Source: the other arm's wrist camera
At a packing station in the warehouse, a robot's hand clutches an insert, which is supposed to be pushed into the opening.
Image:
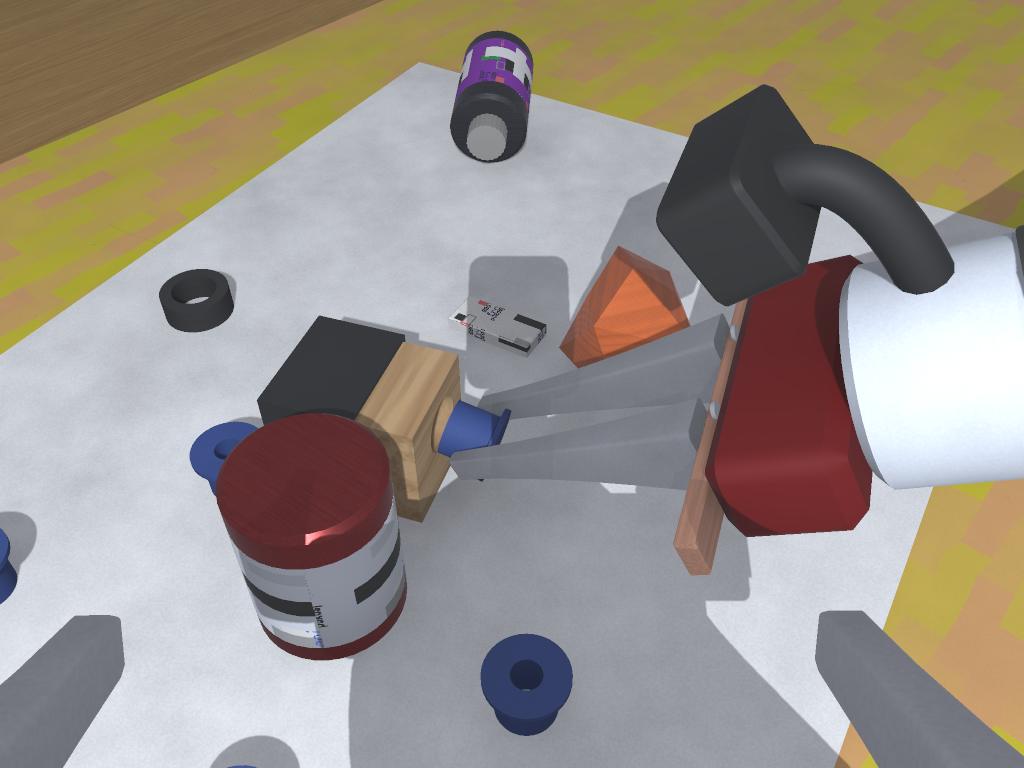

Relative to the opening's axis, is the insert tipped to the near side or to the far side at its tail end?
Far side

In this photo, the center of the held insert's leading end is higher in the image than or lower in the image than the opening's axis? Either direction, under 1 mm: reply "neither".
neither

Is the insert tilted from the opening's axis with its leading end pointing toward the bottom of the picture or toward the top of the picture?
Up

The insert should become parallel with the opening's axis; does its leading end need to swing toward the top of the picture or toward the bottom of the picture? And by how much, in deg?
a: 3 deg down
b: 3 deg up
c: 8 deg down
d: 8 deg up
c
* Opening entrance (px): (442, 423)
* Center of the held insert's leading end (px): (449, 426)
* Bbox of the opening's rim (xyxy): [430, 395, 452, 452]
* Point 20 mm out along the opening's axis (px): (496, 437)
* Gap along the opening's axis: 2 mm
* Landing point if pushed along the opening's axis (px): (442, 424)
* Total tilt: 13 deg
